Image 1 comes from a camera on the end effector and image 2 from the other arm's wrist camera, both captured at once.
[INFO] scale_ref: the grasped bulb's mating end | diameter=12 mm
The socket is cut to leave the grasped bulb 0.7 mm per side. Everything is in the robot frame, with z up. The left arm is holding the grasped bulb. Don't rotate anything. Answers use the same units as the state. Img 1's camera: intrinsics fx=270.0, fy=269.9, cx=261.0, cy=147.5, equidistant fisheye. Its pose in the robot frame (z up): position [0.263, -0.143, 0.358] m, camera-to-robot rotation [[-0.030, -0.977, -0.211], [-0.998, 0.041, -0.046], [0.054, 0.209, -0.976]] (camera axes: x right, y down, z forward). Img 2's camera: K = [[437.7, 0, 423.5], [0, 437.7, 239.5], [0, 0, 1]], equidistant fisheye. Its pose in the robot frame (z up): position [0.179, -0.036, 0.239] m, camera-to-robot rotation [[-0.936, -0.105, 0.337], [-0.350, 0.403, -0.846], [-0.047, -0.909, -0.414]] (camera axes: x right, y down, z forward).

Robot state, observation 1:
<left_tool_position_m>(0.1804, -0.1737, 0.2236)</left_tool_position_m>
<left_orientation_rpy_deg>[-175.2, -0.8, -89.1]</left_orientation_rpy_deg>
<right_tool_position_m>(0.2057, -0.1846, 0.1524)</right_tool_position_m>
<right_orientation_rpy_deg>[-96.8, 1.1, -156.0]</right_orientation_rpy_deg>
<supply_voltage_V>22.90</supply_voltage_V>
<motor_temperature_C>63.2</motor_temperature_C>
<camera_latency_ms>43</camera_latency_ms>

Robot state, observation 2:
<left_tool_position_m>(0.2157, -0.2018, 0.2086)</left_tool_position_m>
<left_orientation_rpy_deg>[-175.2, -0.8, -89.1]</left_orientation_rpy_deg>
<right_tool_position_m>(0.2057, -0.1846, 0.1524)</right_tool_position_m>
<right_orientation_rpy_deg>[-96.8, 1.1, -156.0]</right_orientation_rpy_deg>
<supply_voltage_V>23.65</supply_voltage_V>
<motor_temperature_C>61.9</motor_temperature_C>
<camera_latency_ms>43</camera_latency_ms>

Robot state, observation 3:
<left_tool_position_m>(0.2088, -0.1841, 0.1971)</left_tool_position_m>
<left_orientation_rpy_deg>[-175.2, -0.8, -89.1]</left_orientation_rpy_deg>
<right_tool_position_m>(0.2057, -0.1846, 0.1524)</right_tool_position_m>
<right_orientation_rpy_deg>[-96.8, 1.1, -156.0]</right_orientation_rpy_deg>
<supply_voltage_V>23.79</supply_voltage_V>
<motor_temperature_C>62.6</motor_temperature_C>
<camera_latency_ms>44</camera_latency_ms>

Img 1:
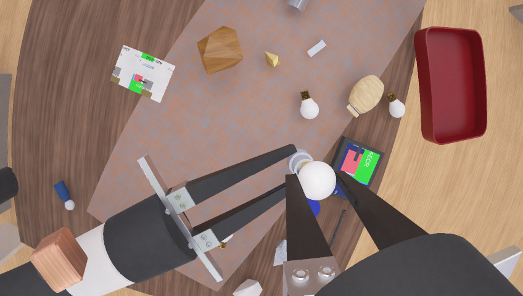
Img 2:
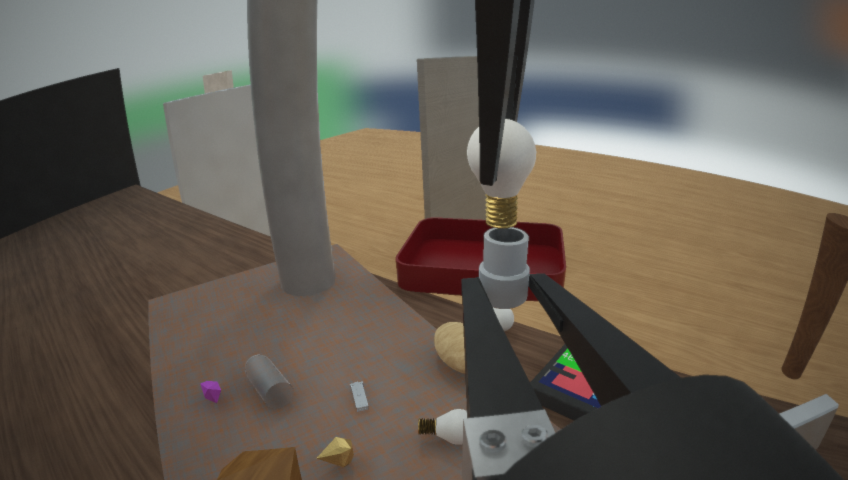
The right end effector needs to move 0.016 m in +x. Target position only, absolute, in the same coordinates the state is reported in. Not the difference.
(0.2217, -0.1846, 0.1524)
